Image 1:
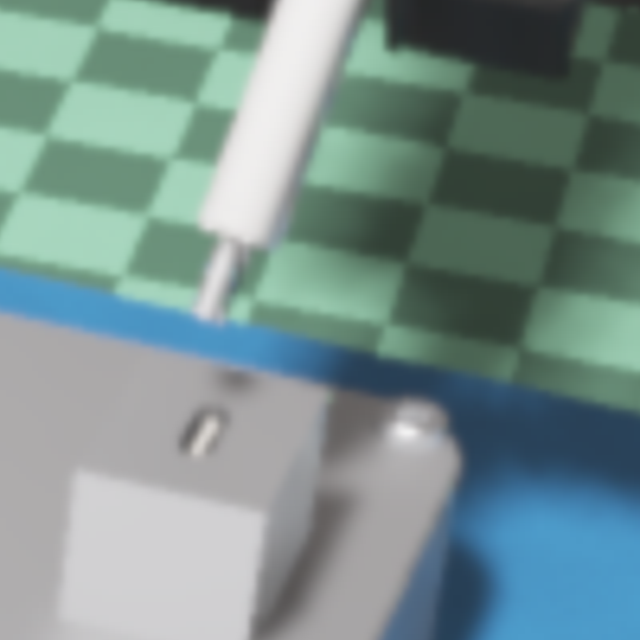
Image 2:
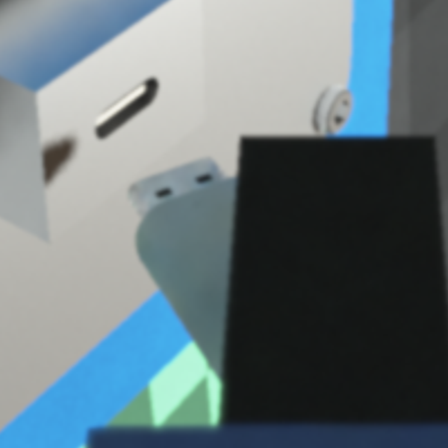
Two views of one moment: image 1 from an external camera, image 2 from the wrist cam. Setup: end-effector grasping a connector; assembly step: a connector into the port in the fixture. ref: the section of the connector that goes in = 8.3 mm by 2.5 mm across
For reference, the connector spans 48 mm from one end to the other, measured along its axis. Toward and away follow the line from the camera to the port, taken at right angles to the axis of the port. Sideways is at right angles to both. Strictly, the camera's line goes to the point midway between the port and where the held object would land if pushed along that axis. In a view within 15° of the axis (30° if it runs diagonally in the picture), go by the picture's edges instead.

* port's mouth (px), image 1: [204, 430]
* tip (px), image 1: [207, 318]
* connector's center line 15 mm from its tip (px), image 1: [270, 148]
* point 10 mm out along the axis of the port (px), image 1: [218, 326]
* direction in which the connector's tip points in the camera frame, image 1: [-0.34, 0.93, 0.15]
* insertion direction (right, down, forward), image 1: [-0.07, 0.80, 0.59]
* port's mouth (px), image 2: [127, 107]
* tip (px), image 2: [172, 179]
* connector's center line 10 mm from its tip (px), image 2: [215, 238]
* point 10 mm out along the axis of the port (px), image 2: [215, 147]
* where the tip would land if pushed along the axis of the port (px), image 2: [99, 145]
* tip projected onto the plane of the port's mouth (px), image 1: [196, 404]

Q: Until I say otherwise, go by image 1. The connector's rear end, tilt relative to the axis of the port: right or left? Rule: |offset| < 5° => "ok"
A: right

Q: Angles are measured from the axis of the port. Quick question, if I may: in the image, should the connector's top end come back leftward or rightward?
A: It should come back 13° leftward.

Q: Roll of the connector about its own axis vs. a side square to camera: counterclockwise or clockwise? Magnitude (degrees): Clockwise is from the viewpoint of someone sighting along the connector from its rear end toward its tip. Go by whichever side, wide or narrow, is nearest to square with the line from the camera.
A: Hard to tell from this view: somewhere between 11° clockwise and 19° counterclockwise. A closer look or another angle would help.

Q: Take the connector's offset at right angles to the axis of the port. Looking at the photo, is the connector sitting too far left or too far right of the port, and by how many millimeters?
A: Too far left, 1 mm

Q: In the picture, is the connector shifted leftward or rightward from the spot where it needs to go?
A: It's shifted leftward.

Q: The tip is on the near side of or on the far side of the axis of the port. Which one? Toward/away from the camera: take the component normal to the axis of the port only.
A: far side

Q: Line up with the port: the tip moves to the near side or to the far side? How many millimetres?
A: 4 mm to the near side

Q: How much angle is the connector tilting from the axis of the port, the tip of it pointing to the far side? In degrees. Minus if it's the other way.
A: -28

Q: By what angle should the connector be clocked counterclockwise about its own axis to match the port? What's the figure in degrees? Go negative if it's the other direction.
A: -2

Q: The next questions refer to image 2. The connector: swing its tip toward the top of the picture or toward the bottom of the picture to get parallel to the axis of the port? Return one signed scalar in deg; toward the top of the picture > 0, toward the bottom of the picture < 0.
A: -15
